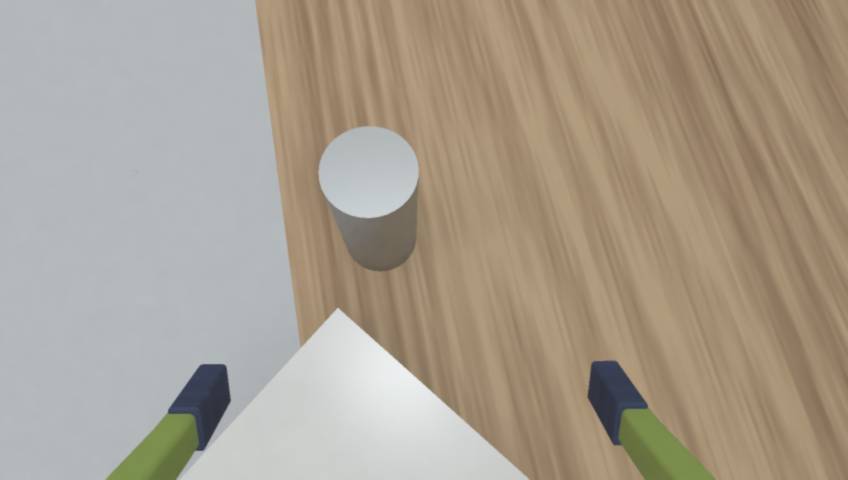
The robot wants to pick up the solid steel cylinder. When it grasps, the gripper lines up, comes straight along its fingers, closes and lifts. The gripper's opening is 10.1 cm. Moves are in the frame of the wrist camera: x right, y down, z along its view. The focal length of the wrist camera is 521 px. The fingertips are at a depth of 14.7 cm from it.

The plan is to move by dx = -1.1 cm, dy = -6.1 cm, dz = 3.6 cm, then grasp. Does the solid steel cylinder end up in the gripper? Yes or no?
Yes

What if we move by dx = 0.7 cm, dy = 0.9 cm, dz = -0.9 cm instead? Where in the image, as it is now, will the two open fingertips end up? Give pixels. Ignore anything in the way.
[242, 428] and [624, 423]

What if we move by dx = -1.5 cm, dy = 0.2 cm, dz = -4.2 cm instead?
[75, 451] and [582, 444]
